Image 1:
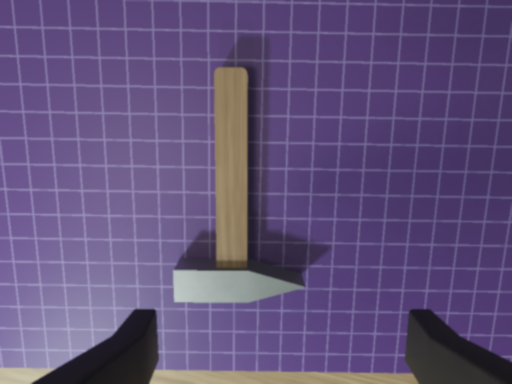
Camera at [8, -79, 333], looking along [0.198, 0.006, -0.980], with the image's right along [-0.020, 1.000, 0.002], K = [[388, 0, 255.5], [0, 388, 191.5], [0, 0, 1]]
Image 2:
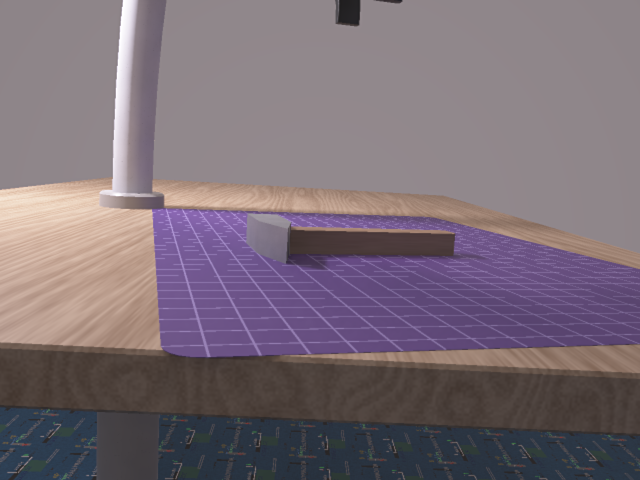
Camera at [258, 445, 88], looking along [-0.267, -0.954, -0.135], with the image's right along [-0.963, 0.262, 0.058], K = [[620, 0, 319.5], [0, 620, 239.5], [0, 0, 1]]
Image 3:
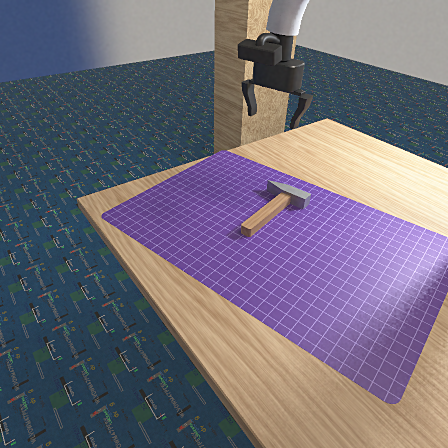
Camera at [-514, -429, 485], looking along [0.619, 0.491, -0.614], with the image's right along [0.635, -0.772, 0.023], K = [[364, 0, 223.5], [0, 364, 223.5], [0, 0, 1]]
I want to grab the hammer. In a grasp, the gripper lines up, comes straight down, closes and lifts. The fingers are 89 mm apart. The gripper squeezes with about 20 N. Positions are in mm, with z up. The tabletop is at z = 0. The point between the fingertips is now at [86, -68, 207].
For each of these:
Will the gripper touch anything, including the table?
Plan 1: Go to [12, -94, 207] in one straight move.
No
